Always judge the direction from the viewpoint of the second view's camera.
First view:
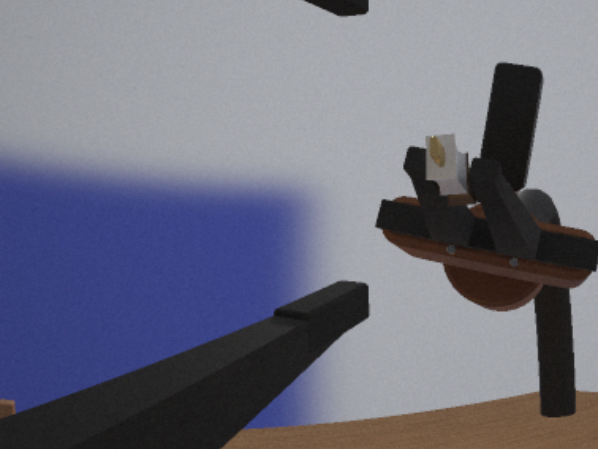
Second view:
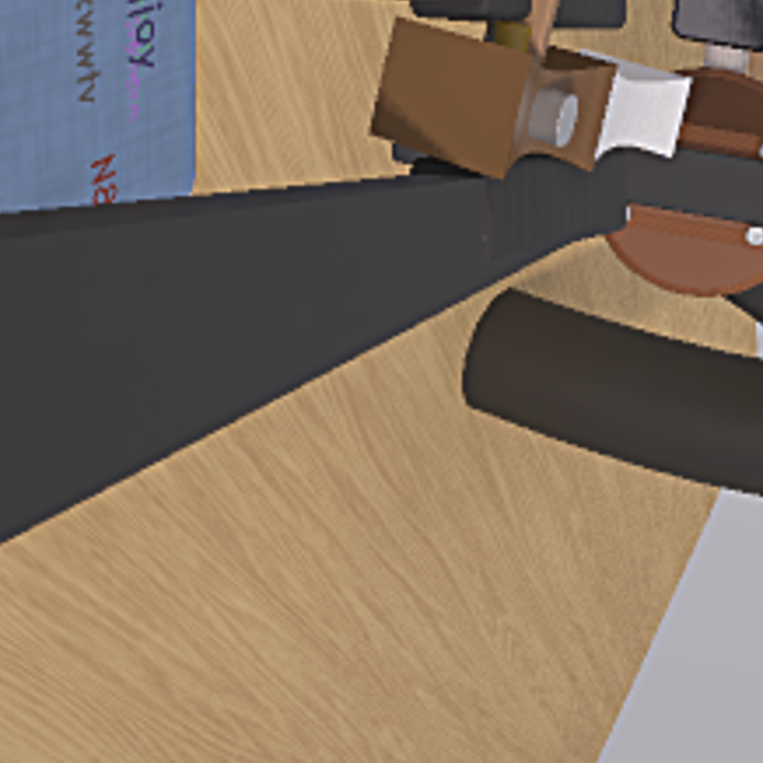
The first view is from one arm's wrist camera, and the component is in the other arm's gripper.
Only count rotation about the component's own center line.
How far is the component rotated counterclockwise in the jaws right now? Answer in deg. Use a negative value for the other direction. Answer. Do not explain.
-14.7
